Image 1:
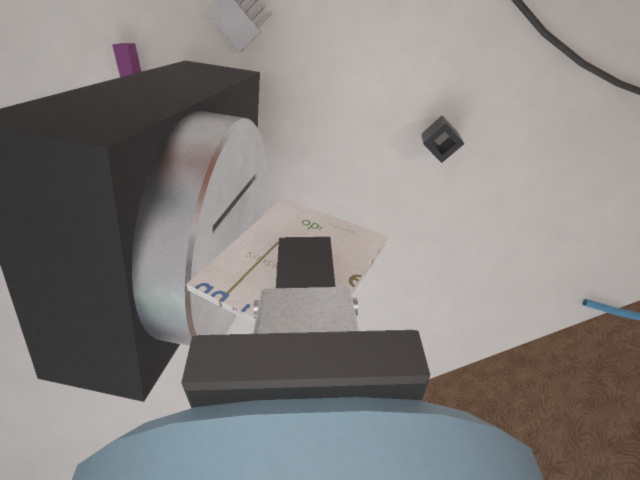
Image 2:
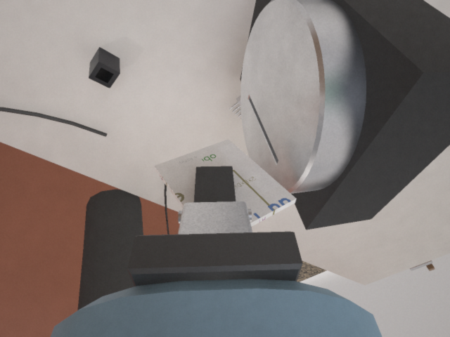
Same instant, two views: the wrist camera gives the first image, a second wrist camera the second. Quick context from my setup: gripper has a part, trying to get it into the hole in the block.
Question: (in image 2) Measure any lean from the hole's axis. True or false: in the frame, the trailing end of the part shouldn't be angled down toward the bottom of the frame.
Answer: True

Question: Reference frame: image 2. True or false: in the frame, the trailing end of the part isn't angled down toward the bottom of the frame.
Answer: False

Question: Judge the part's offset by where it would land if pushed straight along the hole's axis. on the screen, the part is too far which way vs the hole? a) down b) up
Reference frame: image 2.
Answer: a

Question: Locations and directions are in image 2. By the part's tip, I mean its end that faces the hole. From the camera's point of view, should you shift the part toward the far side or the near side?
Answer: The far side

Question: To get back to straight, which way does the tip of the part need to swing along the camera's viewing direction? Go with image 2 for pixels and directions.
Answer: Toward the camera

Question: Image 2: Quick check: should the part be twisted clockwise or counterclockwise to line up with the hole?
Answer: clockwise
